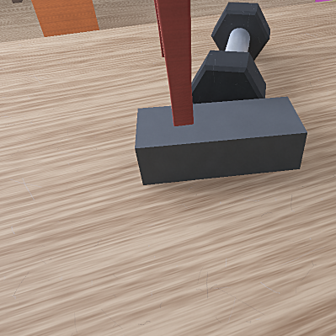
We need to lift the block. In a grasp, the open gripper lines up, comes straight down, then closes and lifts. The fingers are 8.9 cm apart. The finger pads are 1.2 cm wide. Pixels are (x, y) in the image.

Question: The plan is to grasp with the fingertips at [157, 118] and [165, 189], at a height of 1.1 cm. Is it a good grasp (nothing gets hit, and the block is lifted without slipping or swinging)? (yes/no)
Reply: yes
